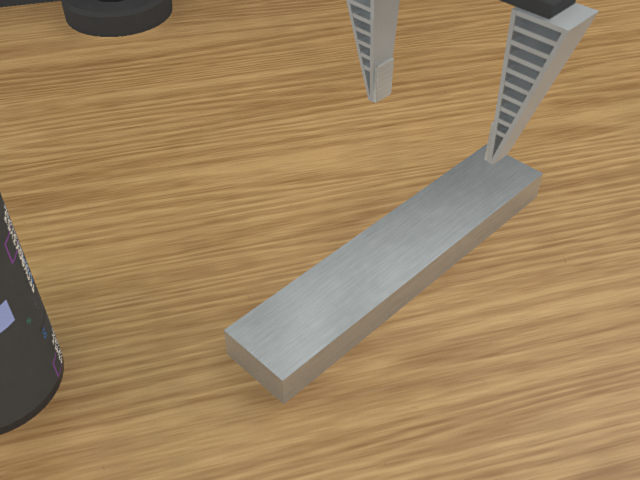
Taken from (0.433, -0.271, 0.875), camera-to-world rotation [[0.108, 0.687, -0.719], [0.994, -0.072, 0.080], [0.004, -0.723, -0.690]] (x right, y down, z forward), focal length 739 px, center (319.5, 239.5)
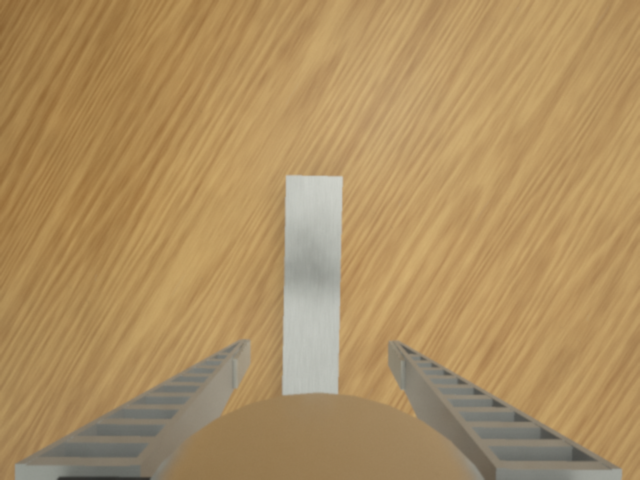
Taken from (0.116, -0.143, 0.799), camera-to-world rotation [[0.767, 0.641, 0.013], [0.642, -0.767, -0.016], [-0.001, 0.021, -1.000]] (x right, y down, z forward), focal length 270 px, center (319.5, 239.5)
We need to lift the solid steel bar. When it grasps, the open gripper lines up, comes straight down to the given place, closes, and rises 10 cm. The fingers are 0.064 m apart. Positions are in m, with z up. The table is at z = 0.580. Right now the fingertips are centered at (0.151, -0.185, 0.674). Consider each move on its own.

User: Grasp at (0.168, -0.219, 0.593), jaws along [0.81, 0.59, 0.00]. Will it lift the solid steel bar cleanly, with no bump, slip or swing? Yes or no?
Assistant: No

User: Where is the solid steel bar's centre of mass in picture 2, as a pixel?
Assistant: (311, 315)

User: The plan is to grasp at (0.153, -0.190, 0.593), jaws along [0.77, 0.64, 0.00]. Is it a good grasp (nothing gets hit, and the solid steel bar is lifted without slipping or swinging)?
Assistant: Yes.
